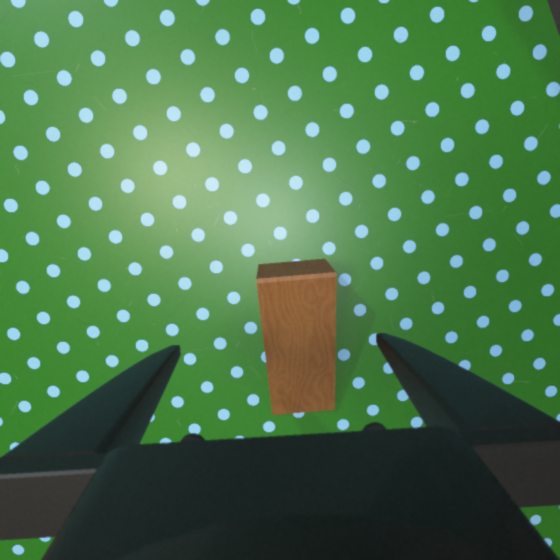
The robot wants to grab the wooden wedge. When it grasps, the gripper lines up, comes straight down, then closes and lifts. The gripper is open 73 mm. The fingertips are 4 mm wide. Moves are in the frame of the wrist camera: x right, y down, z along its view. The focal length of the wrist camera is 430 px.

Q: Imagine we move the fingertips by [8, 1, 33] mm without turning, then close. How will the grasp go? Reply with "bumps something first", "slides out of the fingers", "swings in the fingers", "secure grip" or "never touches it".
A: never touches it
